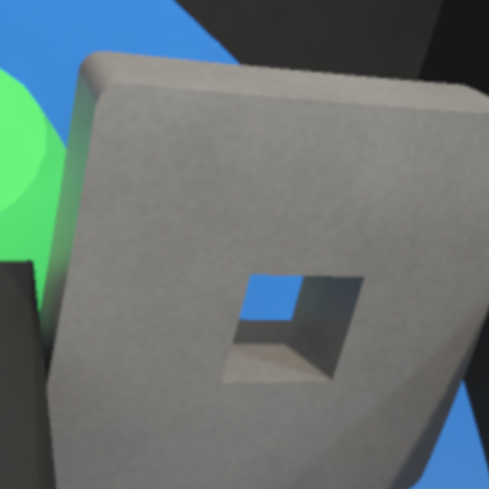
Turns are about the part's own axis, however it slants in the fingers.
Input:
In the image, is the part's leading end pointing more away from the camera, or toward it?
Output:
Away
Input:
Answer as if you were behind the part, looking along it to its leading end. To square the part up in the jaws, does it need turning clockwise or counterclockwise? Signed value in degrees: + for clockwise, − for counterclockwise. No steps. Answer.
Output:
-8
